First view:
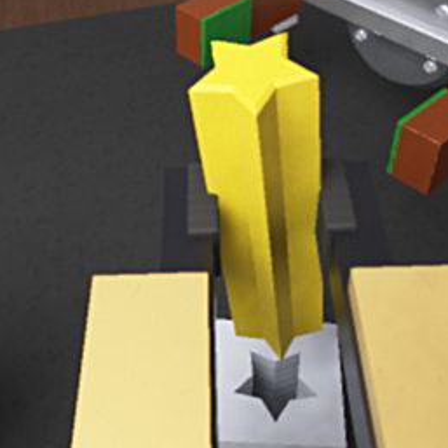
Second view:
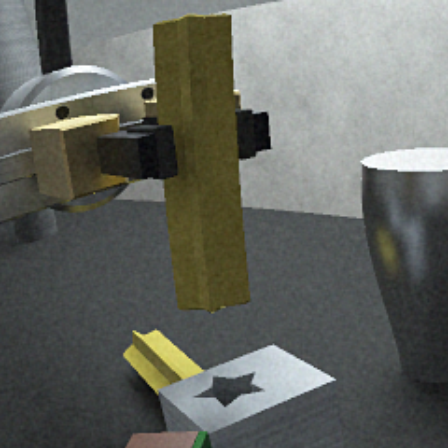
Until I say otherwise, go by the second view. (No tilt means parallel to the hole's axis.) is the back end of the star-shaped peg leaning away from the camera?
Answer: yes
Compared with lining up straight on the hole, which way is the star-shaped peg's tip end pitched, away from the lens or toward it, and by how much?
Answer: Toward the lens, 5.5°
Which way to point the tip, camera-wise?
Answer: Away from the camera.
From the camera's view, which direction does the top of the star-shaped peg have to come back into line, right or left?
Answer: Left
